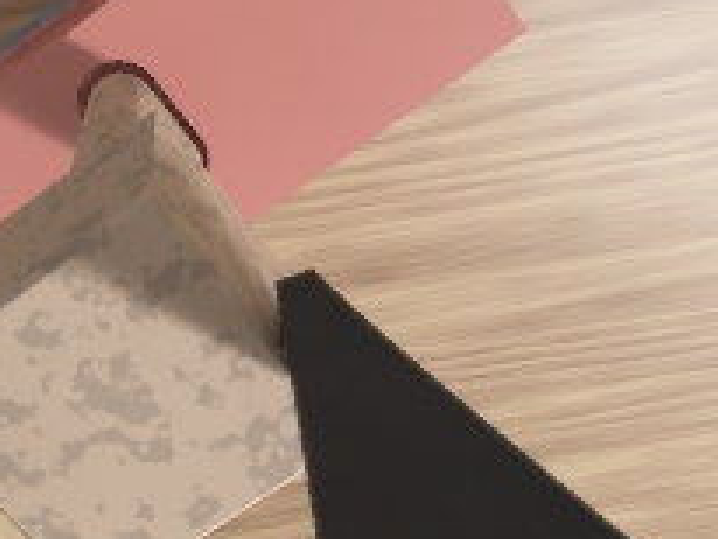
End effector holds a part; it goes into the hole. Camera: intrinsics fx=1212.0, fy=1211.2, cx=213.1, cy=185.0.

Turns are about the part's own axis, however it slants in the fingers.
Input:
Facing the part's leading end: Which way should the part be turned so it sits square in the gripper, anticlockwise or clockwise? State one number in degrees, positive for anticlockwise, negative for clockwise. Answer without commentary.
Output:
16

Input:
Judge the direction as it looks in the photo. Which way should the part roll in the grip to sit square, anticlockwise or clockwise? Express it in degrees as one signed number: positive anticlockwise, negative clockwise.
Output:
-16
